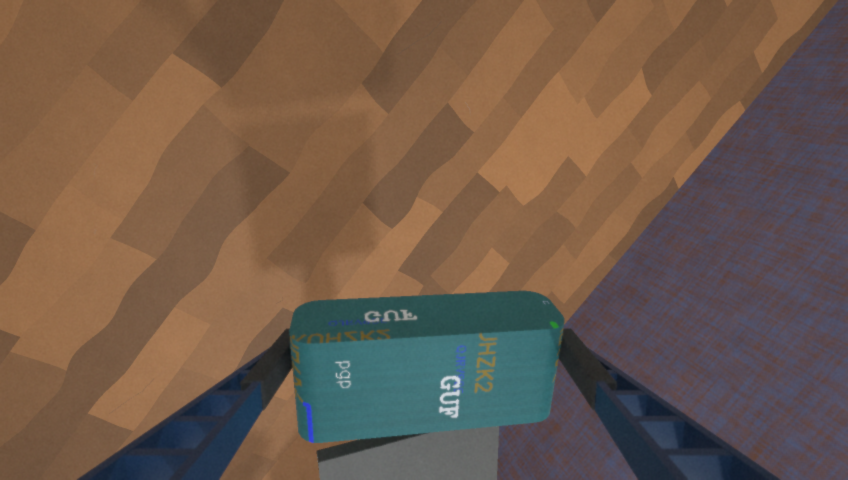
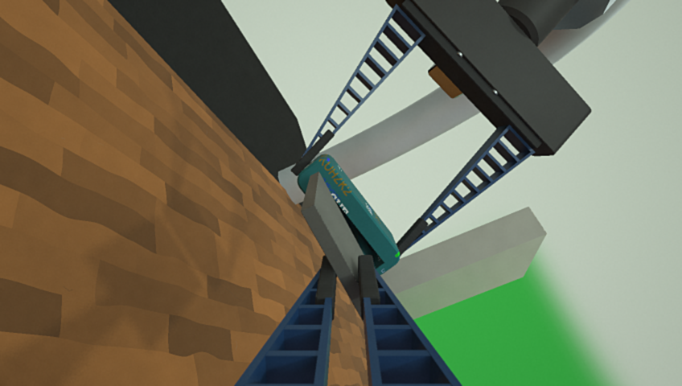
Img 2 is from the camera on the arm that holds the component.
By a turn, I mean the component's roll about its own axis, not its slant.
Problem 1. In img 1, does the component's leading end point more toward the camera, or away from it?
toward

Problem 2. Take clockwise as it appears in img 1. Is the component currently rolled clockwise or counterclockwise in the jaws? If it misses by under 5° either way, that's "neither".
clockwise
